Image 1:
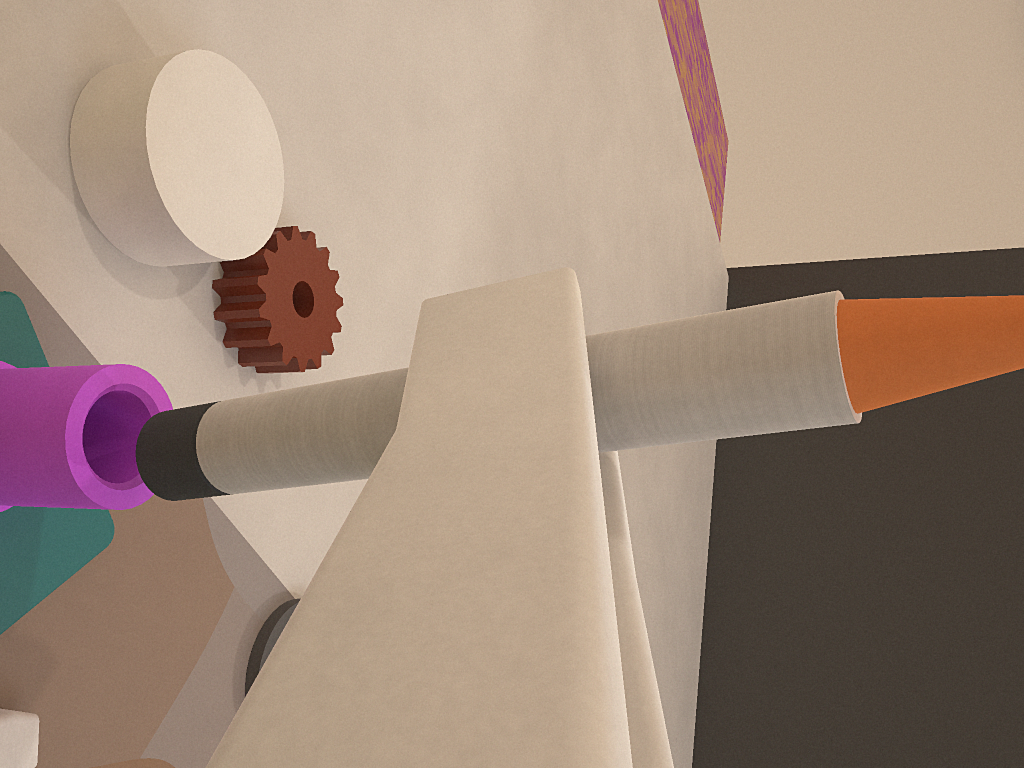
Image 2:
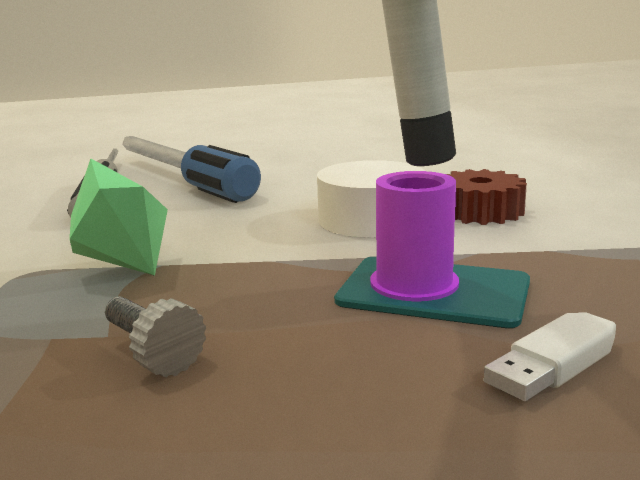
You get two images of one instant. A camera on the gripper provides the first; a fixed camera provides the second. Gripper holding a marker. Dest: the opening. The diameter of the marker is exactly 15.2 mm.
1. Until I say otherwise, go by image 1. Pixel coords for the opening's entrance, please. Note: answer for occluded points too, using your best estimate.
(125, 436)
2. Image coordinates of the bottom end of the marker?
(169, 456)
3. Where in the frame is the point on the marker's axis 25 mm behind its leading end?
(282, 439)
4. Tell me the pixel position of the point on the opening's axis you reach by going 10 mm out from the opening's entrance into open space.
(172, 436)
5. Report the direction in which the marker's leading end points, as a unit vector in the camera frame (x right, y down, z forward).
[-0.87, 0.14, 0.46]
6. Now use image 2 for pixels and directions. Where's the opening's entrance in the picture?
(415, 180)
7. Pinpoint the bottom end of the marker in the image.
(431, 160)
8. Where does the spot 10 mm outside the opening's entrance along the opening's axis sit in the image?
(416, 148)
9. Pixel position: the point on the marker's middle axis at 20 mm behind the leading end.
(422, 94)
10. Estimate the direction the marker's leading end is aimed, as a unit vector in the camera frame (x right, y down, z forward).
[0.19, 0.93, 0.32]
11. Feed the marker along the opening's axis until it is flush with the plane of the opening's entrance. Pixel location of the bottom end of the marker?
(431, 180)
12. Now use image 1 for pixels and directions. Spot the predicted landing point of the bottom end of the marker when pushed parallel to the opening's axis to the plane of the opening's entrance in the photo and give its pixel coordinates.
(139, 455)
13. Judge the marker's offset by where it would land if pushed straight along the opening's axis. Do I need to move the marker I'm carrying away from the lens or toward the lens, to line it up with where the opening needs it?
I need to move it toward the lens.
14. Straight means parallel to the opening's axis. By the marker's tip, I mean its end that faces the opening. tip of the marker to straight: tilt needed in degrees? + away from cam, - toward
-6°
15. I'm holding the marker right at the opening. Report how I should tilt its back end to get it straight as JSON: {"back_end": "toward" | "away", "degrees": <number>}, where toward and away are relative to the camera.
{"back_end": "away", "degrees": 6}
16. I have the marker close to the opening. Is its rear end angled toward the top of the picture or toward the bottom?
Top
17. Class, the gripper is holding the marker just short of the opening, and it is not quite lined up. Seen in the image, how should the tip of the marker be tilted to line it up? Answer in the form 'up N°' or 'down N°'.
up 6°
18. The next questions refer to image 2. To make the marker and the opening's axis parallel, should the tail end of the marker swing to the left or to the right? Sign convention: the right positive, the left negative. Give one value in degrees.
9
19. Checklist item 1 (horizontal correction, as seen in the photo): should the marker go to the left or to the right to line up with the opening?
Left
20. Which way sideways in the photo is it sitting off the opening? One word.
right
